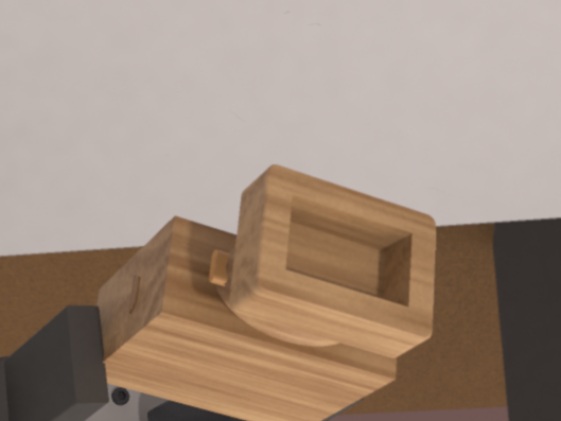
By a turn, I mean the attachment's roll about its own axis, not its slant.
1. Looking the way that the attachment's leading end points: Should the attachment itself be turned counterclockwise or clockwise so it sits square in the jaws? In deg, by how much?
clockwise, 15.1 degrees

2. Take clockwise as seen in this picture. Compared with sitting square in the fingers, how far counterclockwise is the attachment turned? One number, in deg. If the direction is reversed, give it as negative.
-15.1

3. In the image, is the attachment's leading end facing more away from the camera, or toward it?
toward

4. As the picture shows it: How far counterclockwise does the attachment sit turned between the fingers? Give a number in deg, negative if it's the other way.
-15.1
